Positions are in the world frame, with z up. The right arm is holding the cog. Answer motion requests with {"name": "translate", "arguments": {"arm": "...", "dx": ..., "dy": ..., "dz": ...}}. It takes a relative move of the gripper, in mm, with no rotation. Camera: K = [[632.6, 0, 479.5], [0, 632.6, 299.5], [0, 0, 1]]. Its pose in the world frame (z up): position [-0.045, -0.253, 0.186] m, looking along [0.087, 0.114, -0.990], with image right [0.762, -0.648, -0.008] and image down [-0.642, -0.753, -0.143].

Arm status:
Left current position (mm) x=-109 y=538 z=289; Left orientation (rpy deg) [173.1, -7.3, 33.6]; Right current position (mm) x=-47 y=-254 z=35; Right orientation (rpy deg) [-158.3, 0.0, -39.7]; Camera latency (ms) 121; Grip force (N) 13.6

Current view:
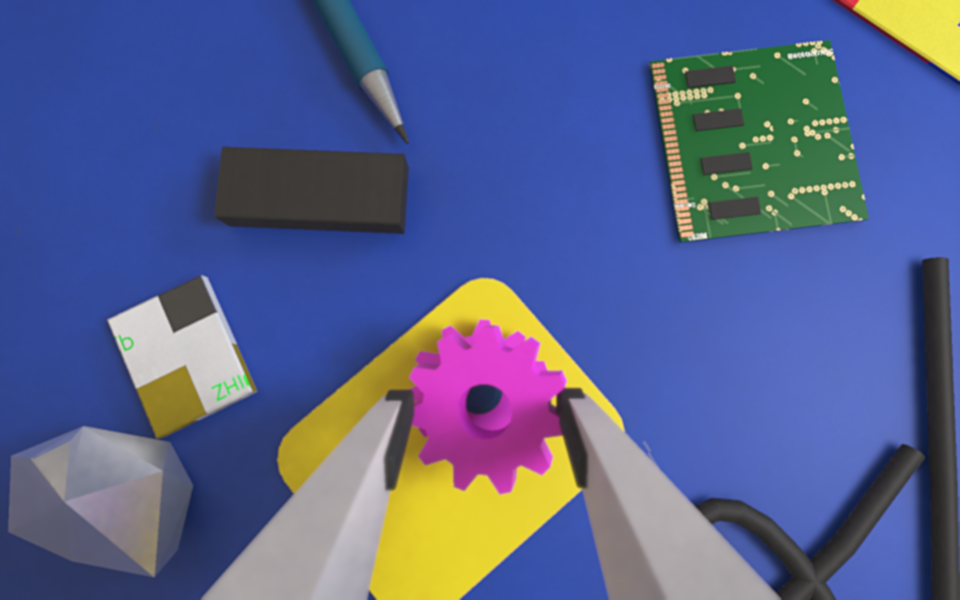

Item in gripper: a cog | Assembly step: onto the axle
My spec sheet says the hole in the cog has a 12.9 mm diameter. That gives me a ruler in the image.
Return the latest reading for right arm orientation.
[-158.3, 0.0, -39.7]
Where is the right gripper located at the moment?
x=-47 y=-254 z=35
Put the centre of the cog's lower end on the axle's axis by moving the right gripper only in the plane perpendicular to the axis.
{"name": "translate", "arguments": {"arm": "right", "dx": 0, "dy": 5, "dz": 0}}
